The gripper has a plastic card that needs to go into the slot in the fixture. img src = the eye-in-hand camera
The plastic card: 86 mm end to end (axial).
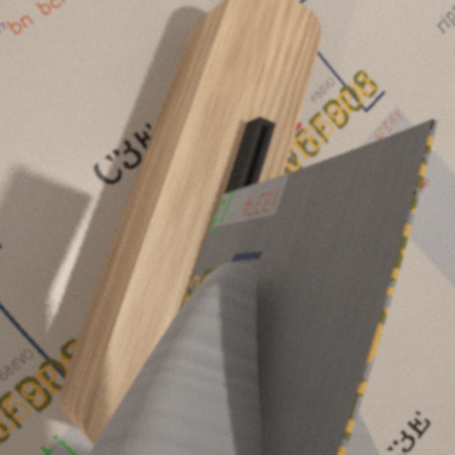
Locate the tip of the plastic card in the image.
(184, 298)
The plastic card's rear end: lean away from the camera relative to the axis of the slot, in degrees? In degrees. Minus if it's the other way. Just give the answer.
-2
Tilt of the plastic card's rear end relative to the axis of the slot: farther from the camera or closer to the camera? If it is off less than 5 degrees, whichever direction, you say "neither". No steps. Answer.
neither
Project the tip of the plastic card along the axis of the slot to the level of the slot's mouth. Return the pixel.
(154, 294)
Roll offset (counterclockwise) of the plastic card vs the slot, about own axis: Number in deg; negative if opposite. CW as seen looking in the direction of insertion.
-3
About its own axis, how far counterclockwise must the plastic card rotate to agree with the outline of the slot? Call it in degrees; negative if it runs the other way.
3
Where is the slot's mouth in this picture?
(239, 213)
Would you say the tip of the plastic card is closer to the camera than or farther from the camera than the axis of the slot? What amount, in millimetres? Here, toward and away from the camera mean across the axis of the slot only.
25.5 mm closer
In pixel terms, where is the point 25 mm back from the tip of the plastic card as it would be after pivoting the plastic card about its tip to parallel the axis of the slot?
(225, 304)
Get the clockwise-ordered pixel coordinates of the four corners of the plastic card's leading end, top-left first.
(220, 199), (224, 201), (147, 400), (143, 398)
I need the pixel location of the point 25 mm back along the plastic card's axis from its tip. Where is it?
(220, 302)
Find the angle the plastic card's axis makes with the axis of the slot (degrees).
3
